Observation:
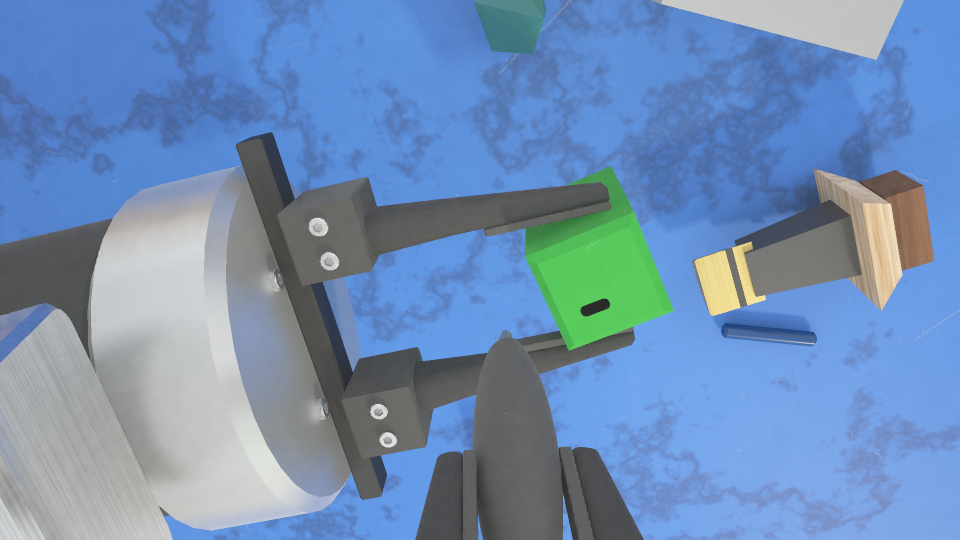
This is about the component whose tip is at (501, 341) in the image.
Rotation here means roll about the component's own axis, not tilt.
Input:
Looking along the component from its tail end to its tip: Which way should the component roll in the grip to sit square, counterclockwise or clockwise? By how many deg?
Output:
25° counterclockwise
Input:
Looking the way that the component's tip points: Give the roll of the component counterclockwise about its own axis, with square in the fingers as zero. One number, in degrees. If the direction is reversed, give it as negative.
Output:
-25
